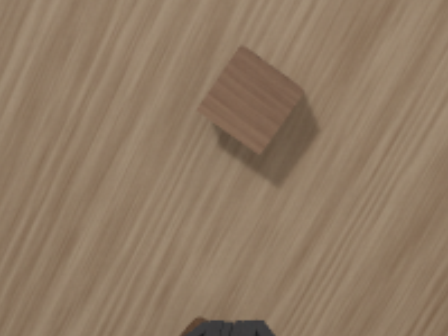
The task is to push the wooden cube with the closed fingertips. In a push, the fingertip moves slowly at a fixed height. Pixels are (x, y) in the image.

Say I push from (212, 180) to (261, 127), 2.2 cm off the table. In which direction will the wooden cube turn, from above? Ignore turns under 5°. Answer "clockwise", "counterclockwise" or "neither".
counterclockwise
